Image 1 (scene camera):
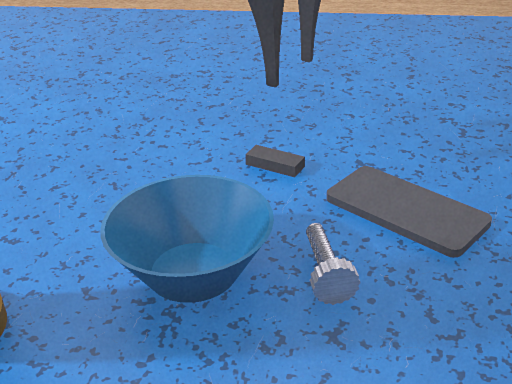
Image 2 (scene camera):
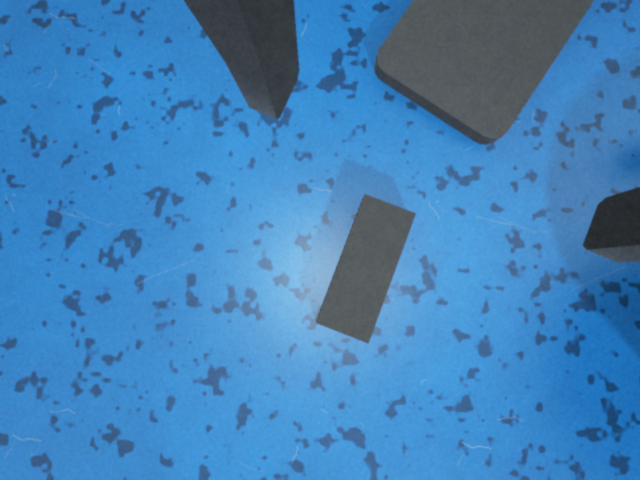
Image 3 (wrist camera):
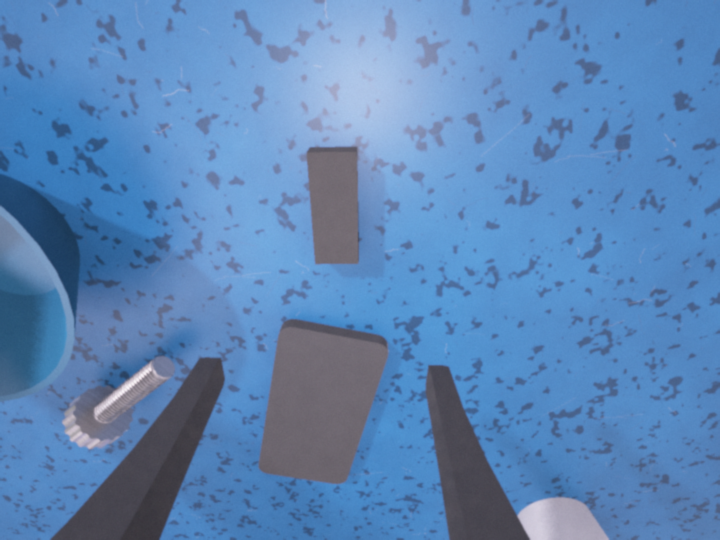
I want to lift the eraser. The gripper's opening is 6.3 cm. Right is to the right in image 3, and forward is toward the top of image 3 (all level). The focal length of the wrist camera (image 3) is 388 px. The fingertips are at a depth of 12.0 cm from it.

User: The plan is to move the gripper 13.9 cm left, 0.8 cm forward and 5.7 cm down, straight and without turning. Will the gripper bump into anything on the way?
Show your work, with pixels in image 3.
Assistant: Path of the gripper's tip: [324, 371] to [18, 260]
Height above the table: 10.9 cm to 5.2 cm
Nothing is in the way.
Answer: No
